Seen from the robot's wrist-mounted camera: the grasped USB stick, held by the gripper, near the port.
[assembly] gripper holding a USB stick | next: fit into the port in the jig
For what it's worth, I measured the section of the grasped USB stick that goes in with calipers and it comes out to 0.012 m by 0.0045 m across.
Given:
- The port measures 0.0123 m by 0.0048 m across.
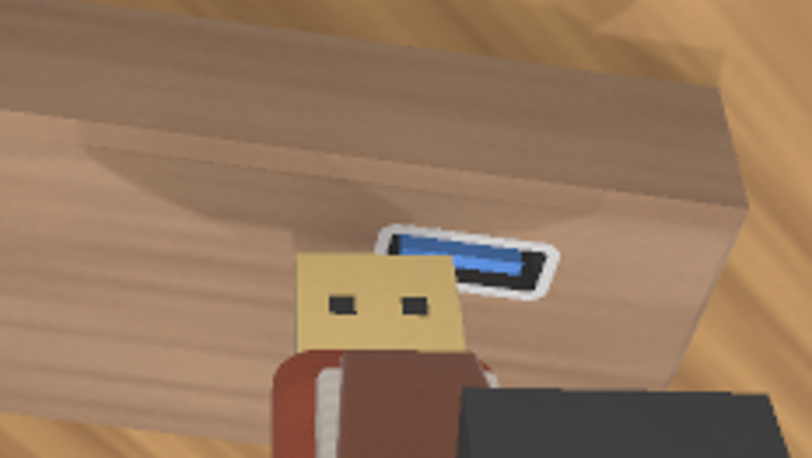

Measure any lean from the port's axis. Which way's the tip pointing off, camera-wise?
Away from the camera.
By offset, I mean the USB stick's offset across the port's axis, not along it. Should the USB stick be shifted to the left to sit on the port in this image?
No
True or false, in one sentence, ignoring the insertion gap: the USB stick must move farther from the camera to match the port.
True, it must move farther from the camera.
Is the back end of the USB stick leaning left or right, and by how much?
Right, 2°
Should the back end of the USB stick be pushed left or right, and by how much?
Left, 2°
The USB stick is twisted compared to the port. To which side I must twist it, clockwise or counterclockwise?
Clockwise
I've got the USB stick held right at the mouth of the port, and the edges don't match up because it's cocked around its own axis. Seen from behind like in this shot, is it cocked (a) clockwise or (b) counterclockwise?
b
